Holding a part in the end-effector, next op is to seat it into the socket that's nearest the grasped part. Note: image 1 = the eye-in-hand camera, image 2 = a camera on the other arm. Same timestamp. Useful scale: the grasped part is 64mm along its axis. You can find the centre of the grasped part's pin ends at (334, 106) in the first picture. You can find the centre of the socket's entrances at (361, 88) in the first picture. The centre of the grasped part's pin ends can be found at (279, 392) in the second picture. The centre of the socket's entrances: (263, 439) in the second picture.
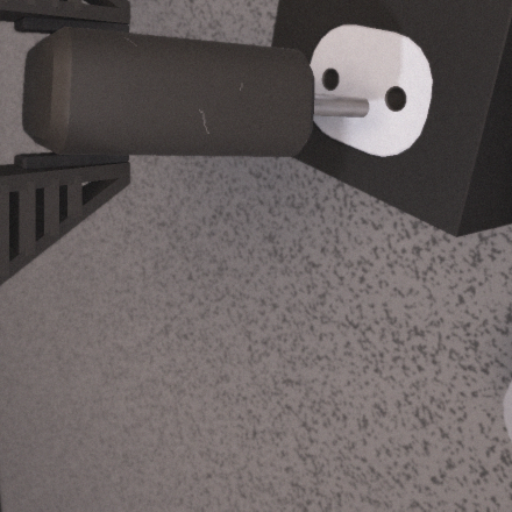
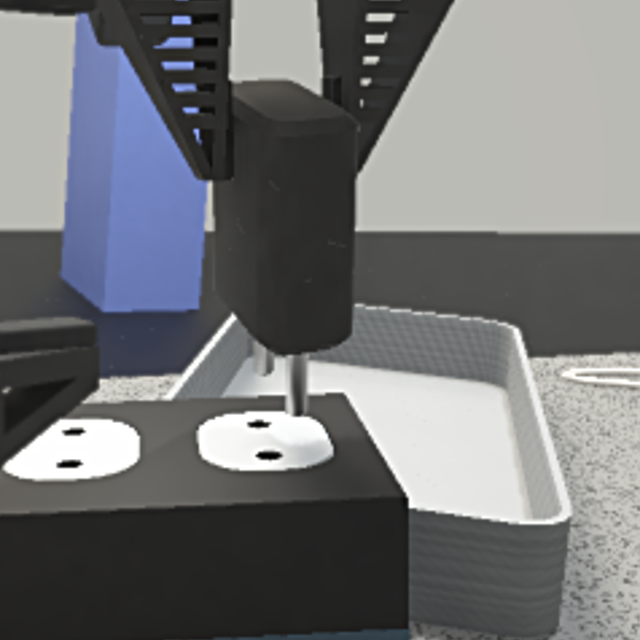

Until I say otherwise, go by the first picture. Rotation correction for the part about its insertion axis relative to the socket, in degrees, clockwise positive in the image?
+14
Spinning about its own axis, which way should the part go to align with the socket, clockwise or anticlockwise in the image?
It should go clockwise.
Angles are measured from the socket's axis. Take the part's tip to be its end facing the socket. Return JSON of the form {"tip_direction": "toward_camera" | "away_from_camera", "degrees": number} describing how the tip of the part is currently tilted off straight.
{"tip_direction": "toward_camera", "degrees": 11}
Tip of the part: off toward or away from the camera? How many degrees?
Toward, 11°
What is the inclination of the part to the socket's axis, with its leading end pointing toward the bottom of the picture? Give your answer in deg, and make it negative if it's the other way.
3
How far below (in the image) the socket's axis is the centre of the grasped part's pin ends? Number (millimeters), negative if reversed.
4.0
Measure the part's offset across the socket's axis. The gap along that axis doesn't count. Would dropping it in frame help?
No
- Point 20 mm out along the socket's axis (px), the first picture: (297, 88)
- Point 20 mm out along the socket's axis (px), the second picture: (262, 347)
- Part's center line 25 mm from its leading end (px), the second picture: (280, 283)
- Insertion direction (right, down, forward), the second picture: [0.02, 0.99, 0.11]
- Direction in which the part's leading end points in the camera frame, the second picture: [0.01, 0.95, 0.30]
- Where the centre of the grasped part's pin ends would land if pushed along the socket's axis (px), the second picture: (280, 435)
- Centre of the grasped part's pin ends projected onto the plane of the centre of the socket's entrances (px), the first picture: (363, 105)
